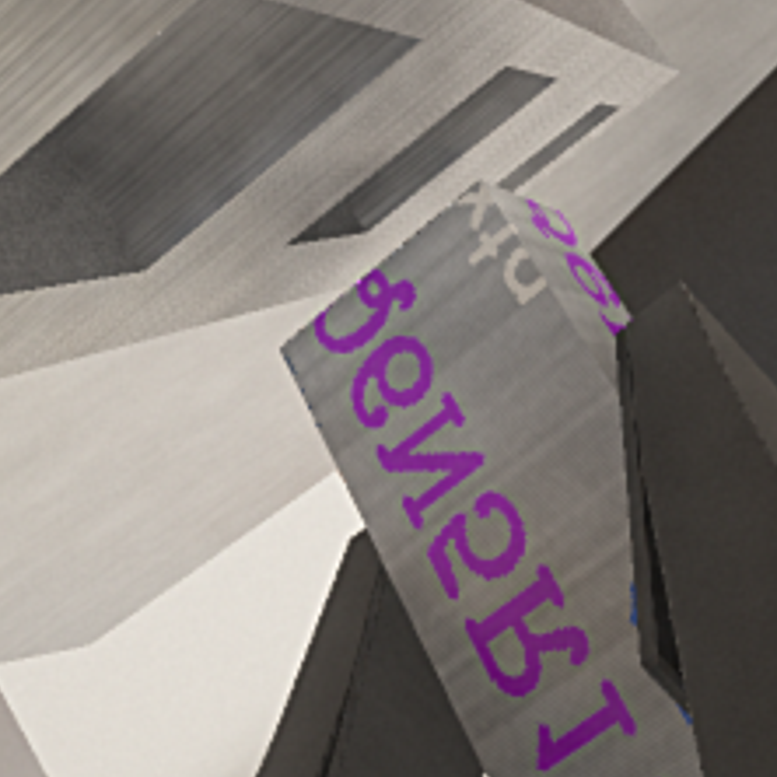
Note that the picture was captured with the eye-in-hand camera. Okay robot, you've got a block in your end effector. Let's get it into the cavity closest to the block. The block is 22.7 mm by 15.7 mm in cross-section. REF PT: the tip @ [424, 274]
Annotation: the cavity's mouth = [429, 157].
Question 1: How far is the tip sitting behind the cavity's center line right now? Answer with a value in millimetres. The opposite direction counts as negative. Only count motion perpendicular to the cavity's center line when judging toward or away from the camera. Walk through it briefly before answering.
Tip at [424, 274], cavity at [429, 157]
Gap along the axis ≈ 7.9 mm
Pushed straight in, it lands at [374, 201]
Its miss has a component of 4.7 px away from the viewer
Scale that way ≈ 2.34 px/mm
Offset = 4.7 / 2.34 = 2.0 mm
So: 2.0
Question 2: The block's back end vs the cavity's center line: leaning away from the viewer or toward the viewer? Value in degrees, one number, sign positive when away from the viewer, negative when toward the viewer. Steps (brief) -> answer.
If it were straight, the block would be seen about 83° from end-on
It's seen about 67° from end-on
Its back end leans 83 - 67 = 16° toward the viewer, so its tip points away from the viewer
So: -16
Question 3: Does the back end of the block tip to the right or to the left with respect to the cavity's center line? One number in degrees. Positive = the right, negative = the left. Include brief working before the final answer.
Tip at [424, 274]
30 mm back along its center line: [609, 594]
If it were straight, that would be at [631, 574]
The difference has a component of 25.0 px to the left
At about 12.88 px/mm, that's 25.0 / 12.88 = 1.9 mm
Its back end leans asin(1.9 / 30) = 4° that way, so its tip points to the right
So: -4
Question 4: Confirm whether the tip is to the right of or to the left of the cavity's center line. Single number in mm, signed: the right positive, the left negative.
-6.2
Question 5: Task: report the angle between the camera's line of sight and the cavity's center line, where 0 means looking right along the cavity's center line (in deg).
78°
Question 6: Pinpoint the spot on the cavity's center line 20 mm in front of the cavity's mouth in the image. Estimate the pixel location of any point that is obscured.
[563, 347]
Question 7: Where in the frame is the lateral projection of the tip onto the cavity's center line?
[481, 230]
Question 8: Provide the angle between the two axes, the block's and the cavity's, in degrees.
16°
